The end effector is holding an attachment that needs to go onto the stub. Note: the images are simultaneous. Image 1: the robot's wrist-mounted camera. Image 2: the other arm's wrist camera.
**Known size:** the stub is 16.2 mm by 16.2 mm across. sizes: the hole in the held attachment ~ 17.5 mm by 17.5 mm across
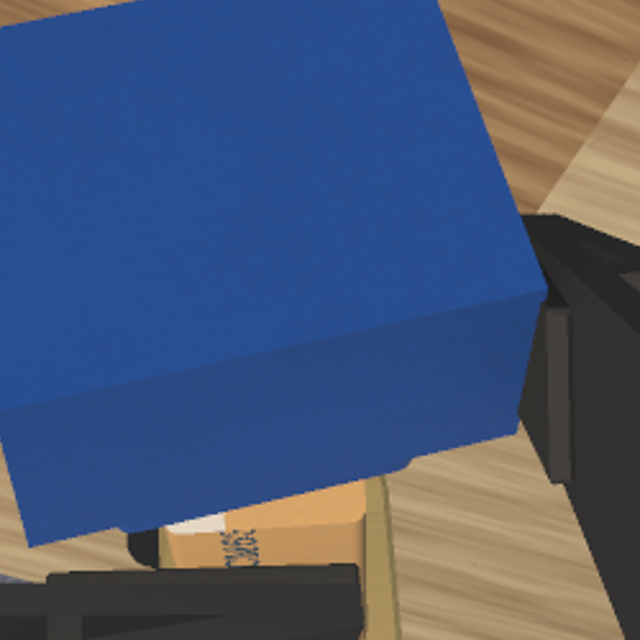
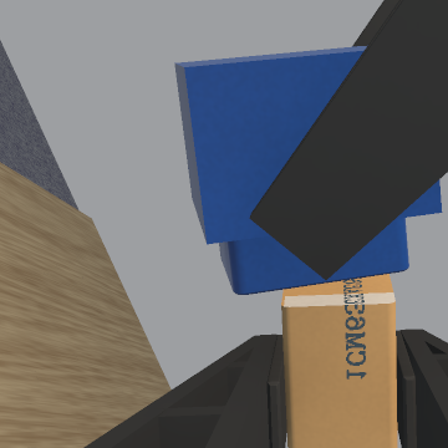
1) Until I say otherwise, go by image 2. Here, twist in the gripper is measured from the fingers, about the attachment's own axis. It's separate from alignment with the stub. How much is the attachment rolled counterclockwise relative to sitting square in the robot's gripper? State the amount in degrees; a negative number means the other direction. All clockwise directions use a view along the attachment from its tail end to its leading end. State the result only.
11
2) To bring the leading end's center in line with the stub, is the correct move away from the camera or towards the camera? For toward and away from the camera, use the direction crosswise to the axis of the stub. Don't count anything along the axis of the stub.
Away
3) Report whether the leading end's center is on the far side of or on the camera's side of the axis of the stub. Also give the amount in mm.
Camera's side, 1.8 mm
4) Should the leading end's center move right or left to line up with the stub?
Right
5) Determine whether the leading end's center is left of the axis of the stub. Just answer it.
Yes
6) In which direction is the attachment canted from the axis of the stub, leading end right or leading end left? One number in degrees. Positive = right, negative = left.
4
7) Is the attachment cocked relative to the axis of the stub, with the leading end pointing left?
No
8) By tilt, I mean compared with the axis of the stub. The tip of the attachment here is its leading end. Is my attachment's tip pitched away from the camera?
No.
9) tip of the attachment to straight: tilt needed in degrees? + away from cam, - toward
+2°
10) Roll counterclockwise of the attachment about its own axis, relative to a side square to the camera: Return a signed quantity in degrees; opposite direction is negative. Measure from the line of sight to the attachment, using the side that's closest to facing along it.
8
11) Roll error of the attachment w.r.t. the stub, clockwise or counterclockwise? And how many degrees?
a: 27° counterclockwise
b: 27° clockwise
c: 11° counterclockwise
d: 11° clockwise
c
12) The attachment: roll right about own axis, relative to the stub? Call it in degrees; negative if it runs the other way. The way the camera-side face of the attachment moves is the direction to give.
11
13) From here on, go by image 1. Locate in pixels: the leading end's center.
(232,366)
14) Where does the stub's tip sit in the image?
(260,431)
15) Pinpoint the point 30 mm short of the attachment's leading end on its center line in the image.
(223,159)
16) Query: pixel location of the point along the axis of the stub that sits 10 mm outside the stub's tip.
(254,382)
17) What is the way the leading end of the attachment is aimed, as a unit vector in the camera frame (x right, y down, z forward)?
[0.01, 0.61, 0.79]
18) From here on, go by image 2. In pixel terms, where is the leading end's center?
(310,263)
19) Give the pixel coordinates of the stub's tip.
(337,287)
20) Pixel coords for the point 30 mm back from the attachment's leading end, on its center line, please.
(288,55)
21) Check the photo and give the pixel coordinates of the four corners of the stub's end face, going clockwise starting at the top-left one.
(285,273), (388,270), (396,303), (280,307)
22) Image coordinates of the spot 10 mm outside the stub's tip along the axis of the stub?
(335,222)
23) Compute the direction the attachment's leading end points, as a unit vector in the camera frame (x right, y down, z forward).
[0.09, 0.98, 0.20]
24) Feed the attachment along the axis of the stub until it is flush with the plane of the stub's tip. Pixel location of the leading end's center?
(311,292)
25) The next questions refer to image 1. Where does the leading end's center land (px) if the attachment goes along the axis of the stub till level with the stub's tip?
(235,387)
